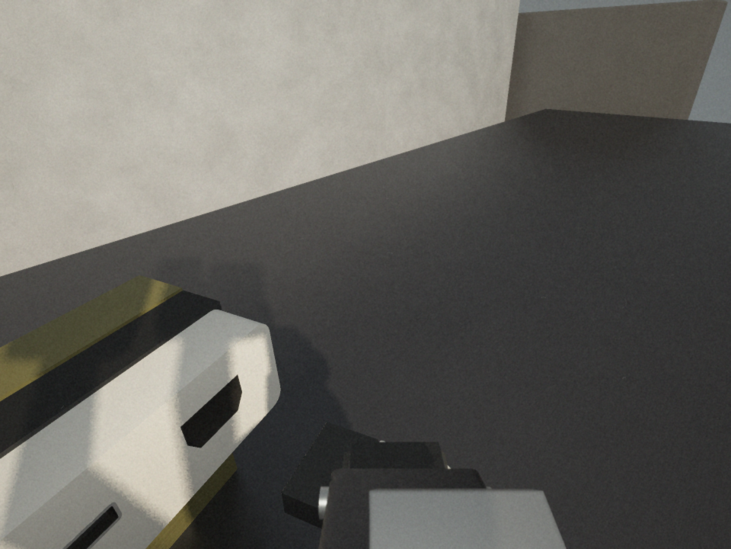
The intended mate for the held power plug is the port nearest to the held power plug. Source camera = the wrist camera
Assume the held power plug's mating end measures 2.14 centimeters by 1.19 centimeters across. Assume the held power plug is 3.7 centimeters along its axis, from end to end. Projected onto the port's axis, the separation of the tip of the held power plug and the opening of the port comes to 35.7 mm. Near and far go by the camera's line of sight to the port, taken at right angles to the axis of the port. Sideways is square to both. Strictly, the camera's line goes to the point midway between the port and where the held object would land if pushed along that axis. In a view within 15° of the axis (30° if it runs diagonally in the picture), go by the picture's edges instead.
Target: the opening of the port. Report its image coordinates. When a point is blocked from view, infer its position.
(215, 414)
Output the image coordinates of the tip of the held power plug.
(307, 470)
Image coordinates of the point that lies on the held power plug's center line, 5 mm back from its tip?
(325, 477)
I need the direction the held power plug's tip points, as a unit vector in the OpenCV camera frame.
[-0.92, -0.19, 0.34]
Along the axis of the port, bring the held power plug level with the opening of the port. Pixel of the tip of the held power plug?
(201, 420)
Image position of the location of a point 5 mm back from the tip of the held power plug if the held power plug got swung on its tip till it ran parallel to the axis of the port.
(324, 478)
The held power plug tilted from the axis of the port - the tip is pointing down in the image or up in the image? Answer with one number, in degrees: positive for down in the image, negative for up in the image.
+3
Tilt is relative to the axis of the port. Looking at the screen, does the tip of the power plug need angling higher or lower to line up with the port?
Higher
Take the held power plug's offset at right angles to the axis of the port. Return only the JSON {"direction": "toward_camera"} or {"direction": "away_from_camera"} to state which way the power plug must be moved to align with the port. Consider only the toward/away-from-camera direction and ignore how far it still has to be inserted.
{"direction": "away_from_camera"}
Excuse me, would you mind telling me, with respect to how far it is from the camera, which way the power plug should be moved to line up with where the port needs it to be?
Farther from the camera
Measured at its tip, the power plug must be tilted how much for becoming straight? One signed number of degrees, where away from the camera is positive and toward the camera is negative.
+3°
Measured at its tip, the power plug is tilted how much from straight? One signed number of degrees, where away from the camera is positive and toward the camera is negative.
-3°
